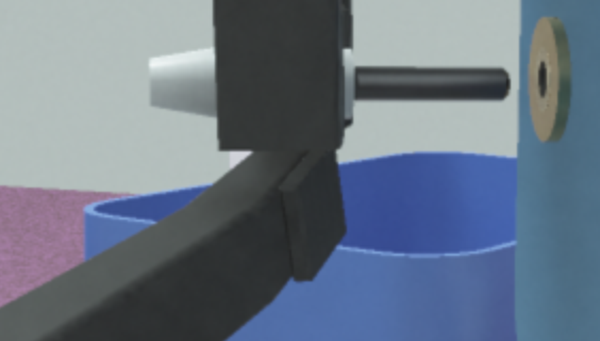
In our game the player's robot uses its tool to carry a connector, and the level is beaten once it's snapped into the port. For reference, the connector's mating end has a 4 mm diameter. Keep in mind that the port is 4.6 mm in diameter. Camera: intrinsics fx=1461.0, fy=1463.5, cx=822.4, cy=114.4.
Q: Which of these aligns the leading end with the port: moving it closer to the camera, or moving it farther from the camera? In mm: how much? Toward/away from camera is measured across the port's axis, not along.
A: Farther, 1 mm
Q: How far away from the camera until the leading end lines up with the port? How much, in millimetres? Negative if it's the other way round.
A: +1
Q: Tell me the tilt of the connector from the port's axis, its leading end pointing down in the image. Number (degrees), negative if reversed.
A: 0.0
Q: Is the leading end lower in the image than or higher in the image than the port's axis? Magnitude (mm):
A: Lower, 1 mm
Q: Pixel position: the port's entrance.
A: [542, 79]
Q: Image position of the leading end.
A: [507, 84]
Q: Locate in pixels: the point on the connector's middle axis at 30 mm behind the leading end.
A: [237, 83]
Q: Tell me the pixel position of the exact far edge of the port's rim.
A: [538, 79]
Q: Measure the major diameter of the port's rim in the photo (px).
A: 38 px
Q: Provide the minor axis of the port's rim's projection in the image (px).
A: 9 px
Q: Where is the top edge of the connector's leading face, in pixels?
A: [507, 72]
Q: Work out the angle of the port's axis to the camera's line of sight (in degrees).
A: 76.5°
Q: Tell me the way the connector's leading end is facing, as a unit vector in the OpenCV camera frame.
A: [0.91, 0.00, 0.41]
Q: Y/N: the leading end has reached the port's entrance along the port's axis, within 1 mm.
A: No
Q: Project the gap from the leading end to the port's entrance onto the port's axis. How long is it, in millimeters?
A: 4 mm
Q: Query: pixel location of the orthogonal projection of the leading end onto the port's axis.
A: [505, 79]
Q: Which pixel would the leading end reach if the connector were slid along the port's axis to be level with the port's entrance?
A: [545, 84]
